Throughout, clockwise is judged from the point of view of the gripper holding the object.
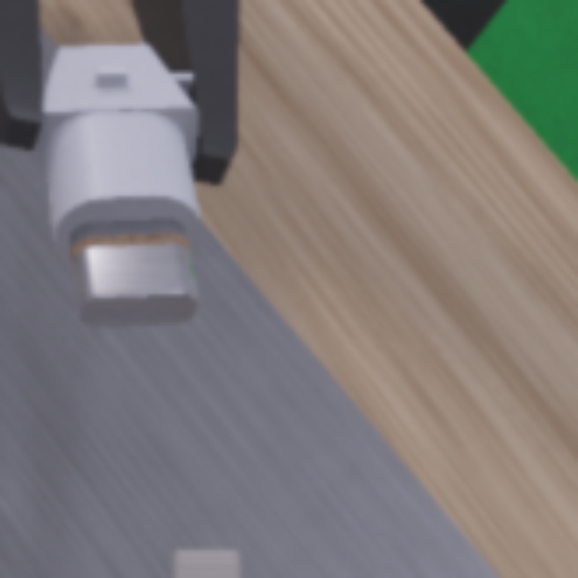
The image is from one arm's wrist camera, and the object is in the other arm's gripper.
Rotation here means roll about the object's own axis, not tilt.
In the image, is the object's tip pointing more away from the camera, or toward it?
toward

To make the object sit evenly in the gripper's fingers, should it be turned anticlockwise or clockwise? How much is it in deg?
16° anticlockwise
